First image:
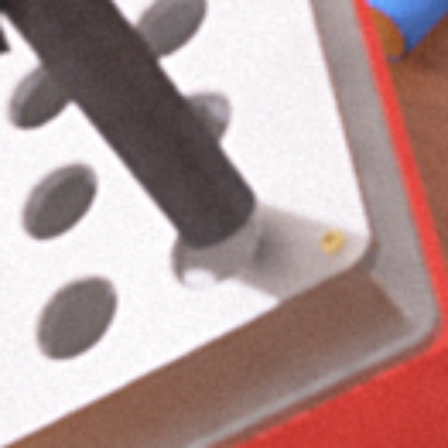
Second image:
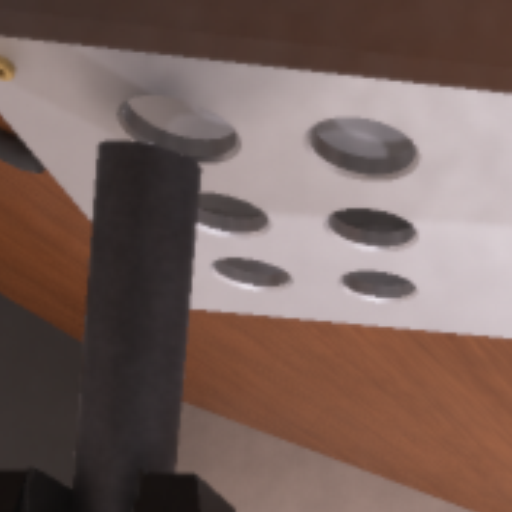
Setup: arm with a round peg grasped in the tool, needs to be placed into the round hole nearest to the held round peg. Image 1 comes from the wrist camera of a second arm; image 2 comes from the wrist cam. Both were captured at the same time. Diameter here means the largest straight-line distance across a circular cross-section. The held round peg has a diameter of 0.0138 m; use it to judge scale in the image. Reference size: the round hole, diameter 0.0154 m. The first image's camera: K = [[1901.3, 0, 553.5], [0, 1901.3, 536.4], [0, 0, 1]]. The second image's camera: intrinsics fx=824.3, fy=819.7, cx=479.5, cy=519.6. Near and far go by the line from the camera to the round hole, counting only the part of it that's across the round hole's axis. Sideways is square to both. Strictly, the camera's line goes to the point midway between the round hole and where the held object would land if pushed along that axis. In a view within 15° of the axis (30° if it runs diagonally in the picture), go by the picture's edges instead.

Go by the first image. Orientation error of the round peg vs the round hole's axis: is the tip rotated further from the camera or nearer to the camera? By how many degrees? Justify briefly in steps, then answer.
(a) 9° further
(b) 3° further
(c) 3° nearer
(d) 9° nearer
If it were straight, the round peg would be seen about 49° from end-on
It's seen about 58° from end-on
Its rear end leans 58 - 49 = 9° further from the camera, so its tip points nearer to the camera
Answer: d
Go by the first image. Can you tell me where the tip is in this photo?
(218, 215)
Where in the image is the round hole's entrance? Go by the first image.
(213, 244)
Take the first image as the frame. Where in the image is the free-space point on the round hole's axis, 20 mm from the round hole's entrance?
(139, 171)
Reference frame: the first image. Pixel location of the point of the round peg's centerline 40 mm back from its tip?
(65, 15)
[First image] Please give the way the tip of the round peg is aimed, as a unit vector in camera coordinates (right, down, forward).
[0.41, 0.57, 0.71]
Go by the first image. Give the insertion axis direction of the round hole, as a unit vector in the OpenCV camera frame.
[0.40, 0.41, 0.82]
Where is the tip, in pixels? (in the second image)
(150, 159)
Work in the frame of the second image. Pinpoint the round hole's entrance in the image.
(180, 131)
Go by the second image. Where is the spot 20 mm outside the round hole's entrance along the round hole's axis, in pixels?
(165, 265)
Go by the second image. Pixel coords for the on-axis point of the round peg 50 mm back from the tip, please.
(123, 504)
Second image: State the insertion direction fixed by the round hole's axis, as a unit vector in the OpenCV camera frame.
[0.07, -0.99, 0.11]
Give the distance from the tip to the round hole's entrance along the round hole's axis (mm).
4.2 mm
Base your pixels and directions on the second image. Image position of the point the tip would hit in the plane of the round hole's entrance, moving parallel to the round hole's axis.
(154, 131)
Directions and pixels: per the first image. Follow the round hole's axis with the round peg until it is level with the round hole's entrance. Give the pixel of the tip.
(233, 230)
